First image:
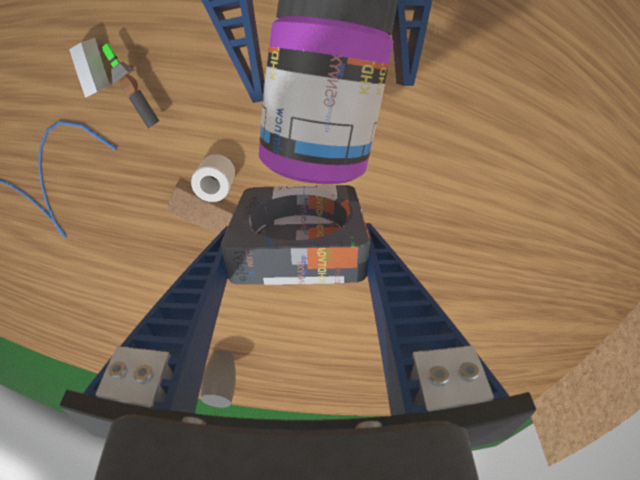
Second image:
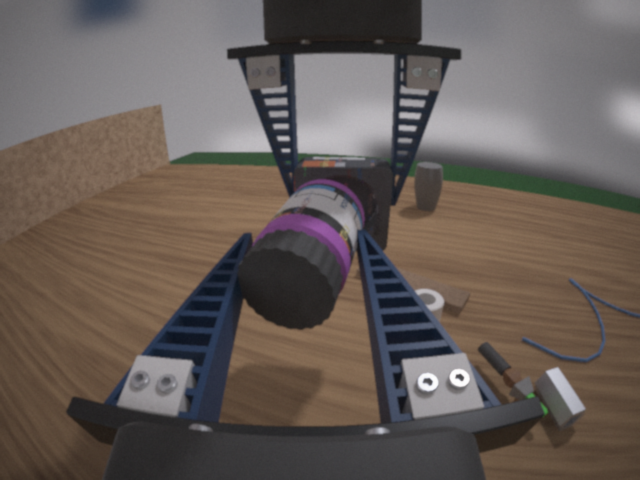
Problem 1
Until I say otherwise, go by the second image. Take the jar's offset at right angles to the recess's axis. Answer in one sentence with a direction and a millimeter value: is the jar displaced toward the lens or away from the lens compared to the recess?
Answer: It is displaced 10 mm toward the lens.
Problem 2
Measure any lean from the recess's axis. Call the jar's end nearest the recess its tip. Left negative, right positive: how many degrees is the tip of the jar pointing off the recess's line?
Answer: 9°
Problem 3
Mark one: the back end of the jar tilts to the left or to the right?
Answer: left
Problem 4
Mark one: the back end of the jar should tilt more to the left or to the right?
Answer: right
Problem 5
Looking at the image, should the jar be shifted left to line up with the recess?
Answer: No
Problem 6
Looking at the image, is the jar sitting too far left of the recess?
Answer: Yes
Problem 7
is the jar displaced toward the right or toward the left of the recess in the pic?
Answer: toward the left
